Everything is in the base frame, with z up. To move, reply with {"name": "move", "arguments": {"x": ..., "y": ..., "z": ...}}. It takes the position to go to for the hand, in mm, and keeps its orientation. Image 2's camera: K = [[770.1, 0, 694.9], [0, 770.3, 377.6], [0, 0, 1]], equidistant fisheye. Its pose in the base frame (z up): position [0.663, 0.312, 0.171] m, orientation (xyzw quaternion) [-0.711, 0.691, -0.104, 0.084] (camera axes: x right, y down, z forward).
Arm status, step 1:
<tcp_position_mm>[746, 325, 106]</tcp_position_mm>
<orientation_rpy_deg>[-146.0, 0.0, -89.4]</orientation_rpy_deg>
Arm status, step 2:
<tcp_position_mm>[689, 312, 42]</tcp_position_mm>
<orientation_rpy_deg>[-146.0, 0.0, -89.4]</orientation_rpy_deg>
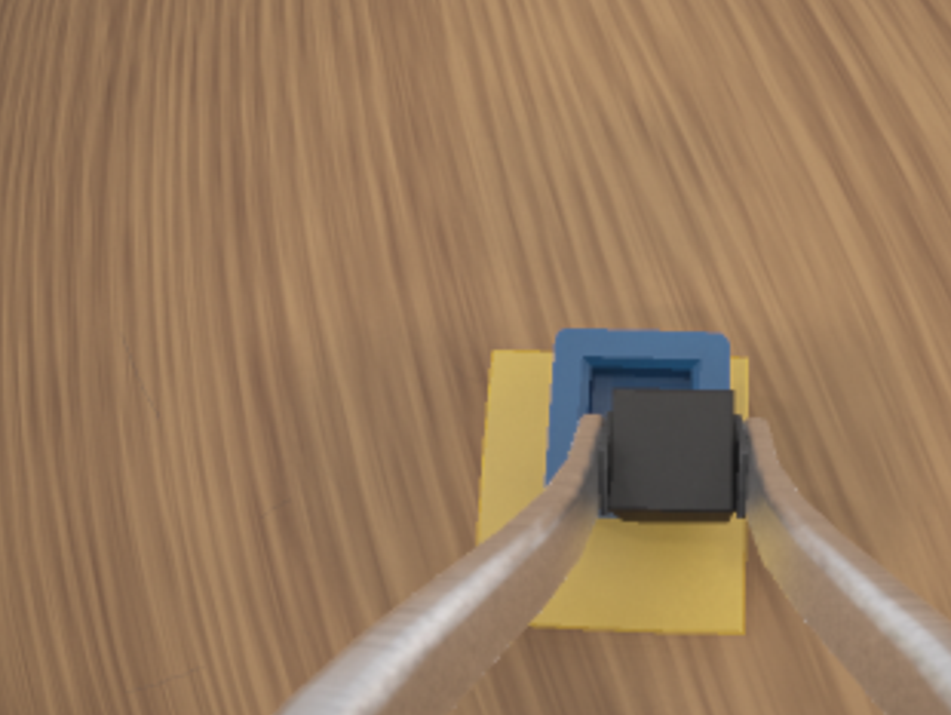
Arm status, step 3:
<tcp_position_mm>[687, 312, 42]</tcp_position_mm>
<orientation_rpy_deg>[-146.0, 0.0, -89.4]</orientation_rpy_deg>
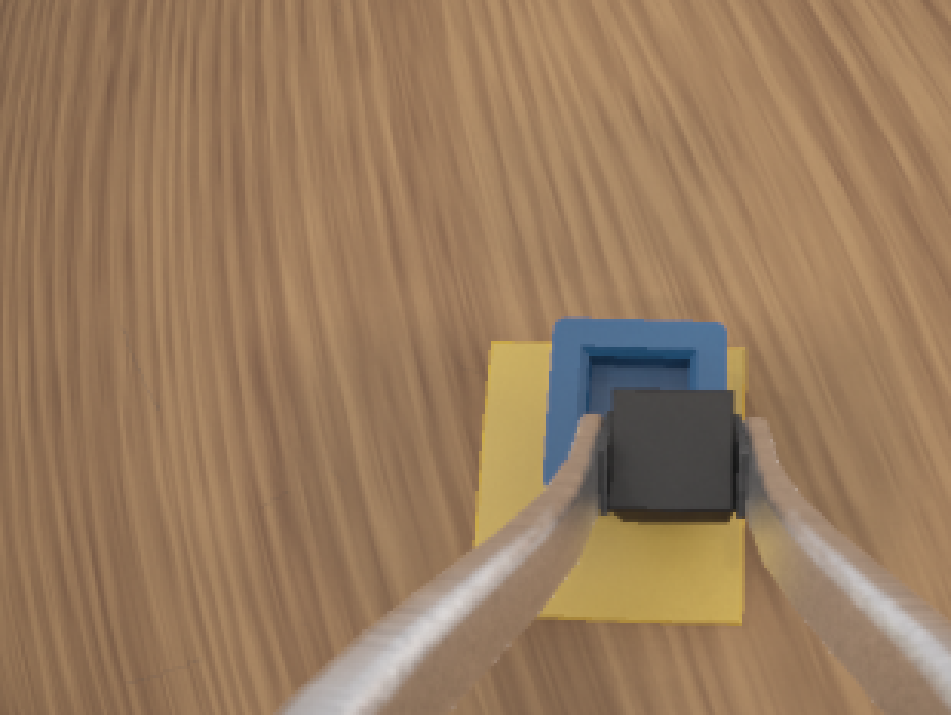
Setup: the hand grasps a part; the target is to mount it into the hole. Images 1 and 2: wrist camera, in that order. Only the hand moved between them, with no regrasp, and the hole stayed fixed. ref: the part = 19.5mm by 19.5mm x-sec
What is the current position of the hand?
[687, 312, 42]

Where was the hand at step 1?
[746, 325, 106]

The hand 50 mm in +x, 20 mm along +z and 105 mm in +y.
{"name": "move", "arguments": {"x": 737, "y": 417, "z": 62}}
